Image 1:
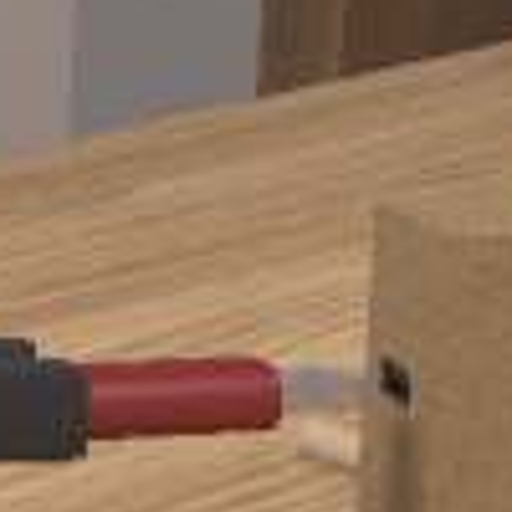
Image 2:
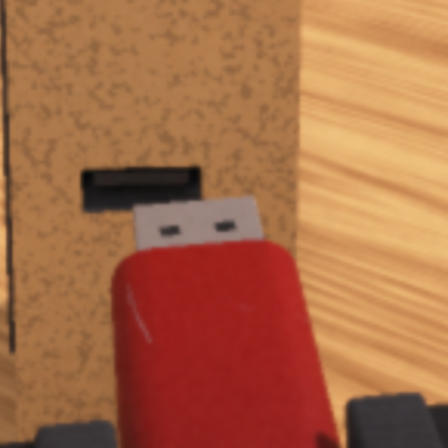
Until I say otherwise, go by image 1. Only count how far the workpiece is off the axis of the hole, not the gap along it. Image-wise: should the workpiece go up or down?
Up

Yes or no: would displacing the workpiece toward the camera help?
No

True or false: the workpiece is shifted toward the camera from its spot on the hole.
True

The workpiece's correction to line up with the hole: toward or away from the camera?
Away

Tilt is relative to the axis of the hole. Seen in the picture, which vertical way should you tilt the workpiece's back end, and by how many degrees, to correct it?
Up, 2.6°

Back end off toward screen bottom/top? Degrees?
Toward screen bottom, 2.6°

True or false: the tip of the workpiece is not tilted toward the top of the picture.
False
